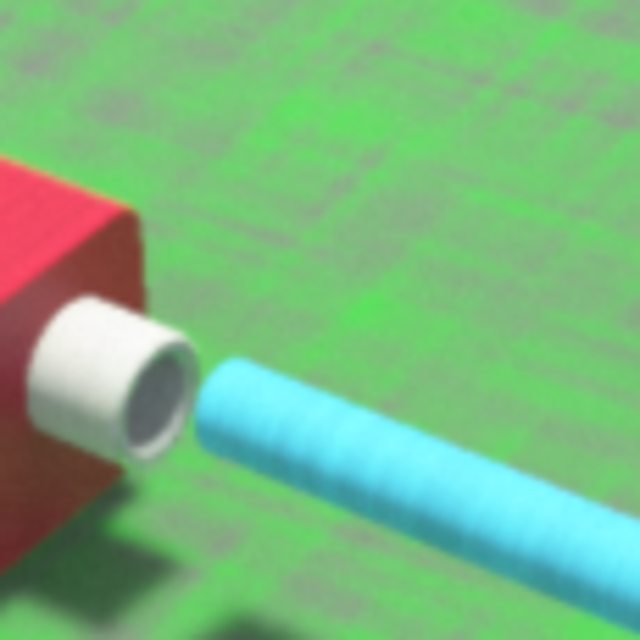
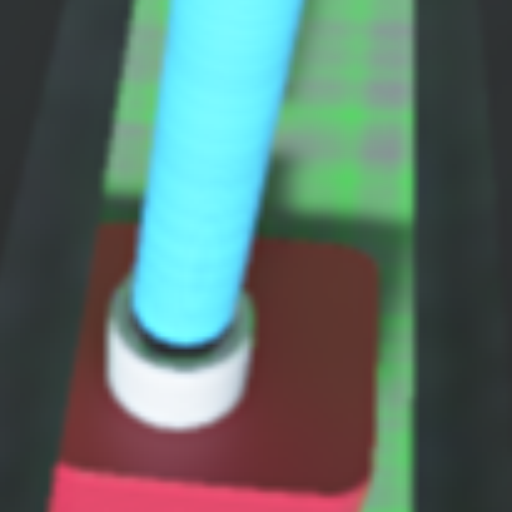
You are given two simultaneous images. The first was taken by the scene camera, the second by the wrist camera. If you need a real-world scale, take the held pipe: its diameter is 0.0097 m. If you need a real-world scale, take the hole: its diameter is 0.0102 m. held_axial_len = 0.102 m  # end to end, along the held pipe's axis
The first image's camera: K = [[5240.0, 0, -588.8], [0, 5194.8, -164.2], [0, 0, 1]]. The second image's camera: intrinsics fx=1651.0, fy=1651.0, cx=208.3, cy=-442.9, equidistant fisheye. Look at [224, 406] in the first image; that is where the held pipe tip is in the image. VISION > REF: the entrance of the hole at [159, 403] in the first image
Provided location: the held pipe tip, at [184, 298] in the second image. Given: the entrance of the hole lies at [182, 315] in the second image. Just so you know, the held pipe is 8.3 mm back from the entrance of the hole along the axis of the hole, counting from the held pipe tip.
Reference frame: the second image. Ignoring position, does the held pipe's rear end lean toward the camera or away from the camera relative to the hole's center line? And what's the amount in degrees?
Toward, 2°
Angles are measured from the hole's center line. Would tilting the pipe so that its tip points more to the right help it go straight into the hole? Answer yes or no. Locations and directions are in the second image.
yes
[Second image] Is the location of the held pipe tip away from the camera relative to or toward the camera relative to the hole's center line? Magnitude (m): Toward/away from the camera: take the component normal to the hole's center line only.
Toward, 0.003 m
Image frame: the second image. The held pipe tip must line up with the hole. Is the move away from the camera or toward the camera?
Away
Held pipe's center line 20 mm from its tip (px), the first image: [388, 474]
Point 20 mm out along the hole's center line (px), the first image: [324, 472]
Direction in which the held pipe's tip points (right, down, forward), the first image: [-0.68, -0.26, 0.68]
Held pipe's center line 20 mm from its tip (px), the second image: [204, 187]
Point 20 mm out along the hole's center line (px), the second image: [192, 204]
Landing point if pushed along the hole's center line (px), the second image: [180, 341]
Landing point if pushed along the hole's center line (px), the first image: [157, 378]
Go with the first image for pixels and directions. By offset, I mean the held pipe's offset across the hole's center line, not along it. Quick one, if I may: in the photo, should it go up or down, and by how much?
Down, 2 mm
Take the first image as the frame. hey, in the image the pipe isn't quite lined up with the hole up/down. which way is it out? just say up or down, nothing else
up
